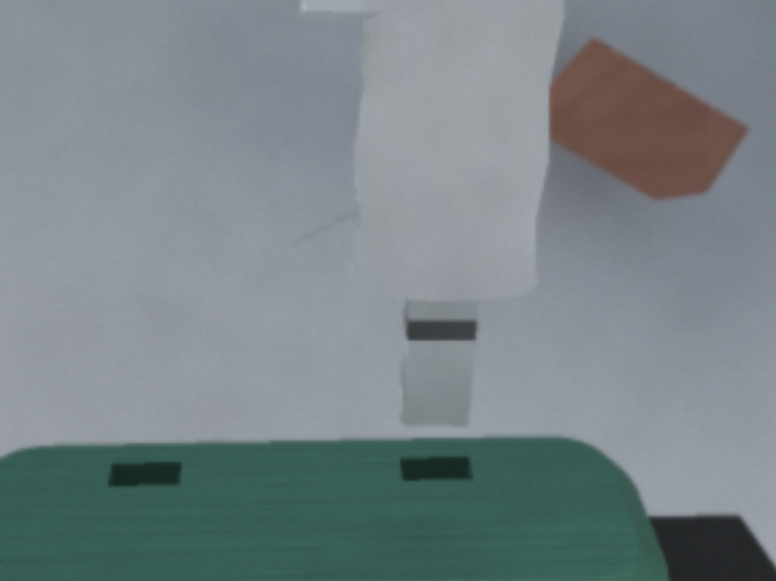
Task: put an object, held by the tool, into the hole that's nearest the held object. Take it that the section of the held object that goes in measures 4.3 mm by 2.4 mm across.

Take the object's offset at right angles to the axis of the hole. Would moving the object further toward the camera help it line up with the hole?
No
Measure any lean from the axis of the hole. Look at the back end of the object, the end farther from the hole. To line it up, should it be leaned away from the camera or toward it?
Away
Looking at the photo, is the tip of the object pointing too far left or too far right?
It's pointing too far left.
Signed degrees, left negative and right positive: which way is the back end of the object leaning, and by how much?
+2°
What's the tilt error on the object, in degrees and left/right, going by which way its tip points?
2° left
